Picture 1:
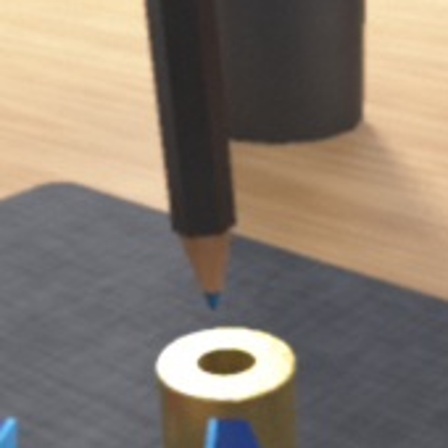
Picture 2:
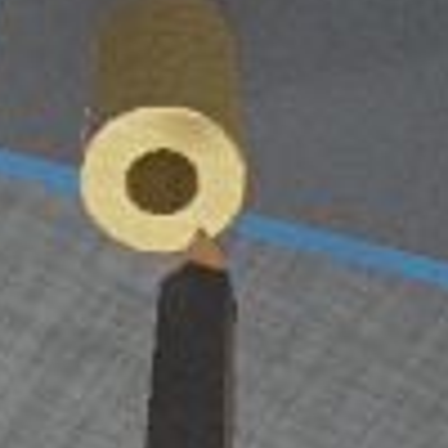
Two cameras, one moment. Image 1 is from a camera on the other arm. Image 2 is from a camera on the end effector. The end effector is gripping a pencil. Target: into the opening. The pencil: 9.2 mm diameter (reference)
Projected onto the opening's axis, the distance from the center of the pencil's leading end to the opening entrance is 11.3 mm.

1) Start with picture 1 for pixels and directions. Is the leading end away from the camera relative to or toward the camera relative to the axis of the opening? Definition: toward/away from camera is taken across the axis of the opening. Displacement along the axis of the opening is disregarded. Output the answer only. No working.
toward
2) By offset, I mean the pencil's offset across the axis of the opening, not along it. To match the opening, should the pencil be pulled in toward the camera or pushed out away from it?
Pushed out
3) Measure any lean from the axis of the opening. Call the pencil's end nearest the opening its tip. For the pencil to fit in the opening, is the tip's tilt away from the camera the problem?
No
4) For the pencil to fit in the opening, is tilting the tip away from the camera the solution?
Yes
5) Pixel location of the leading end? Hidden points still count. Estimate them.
(213, 309)
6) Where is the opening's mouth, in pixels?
(226, 361)
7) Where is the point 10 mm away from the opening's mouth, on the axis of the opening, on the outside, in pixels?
(223, 302)
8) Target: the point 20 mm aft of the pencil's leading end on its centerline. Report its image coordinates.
(198, 176)
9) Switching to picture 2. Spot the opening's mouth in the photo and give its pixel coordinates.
(162, 182)
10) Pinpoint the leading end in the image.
(201, 230)
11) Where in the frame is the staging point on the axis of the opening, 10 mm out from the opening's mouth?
(161, 222)
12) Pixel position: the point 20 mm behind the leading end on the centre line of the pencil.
(195, 333)
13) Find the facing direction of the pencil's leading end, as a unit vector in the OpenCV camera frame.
[0.05, -0.51, 0.86]
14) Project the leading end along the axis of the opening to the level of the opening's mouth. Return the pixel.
(199, 185)
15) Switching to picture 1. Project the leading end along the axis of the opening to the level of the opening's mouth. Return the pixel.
(216, 377)
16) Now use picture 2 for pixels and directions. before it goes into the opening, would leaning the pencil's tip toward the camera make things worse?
yes
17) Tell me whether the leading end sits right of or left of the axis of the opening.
right
